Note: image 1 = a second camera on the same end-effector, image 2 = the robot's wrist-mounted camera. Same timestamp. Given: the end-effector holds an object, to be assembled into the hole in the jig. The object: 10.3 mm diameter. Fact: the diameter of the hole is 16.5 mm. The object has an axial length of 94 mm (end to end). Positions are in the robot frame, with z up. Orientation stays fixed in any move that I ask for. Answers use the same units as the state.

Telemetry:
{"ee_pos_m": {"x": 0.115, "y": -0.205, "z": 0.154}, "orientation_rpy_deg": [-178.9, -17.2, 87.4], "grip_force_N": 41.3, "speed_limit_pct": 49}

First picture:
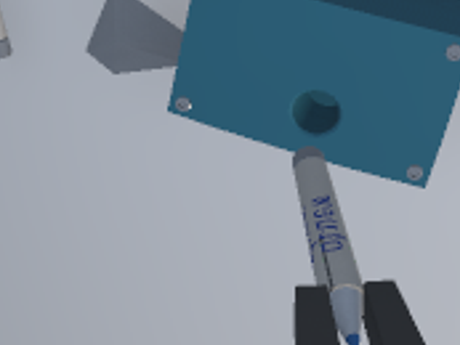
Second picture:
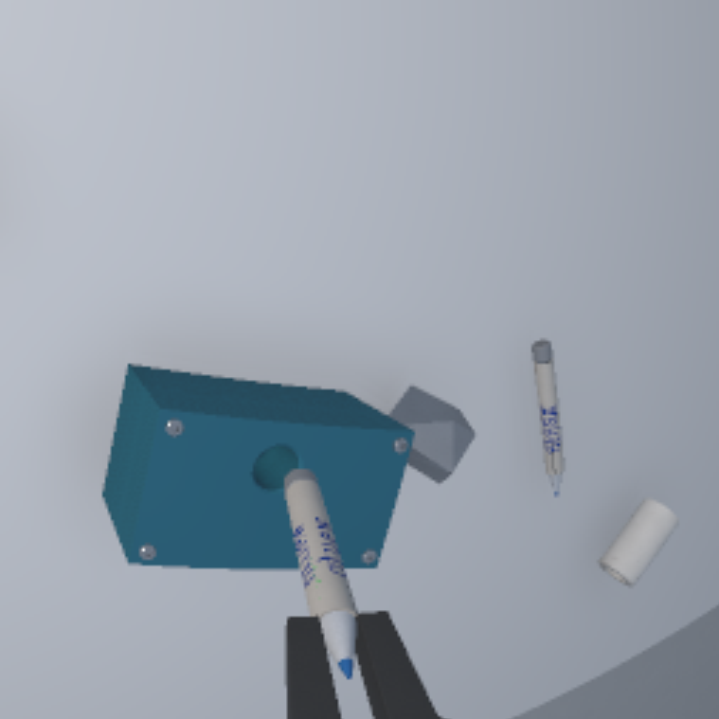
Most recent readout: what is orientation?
[-178.9, -17.2, 87.4]
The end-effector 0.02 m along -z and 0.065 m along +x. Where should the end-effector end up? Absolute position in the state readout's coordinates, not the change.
{"x": 0.180, "y": -0.205, "z": 0.134}
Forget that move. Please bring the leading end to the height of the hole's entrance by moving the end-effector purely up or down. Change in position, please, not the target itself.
{"x": 0.000, "y": 0.000, "z": -0.024}
